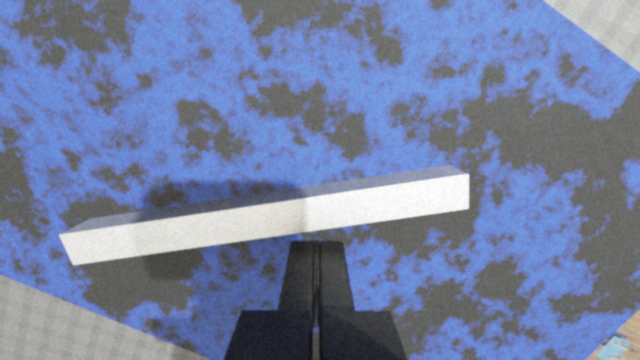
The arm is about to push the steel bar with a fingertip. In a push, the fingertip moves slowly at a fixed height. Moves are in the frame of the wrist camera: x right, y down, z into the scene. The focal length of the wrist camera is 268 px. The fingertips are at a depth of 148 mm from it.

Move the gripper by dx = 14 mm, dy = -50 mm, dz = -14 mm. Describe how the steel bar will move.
It slides, and turns counterclockwise by about 20° (seen from above).

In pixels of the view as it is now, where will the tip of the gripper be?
(343, 167)

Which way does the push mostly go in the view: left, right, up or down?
up

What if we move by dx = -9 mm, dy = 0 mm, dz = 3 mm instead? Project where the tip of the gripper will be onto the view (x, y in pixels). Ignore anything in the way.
(301, 257)
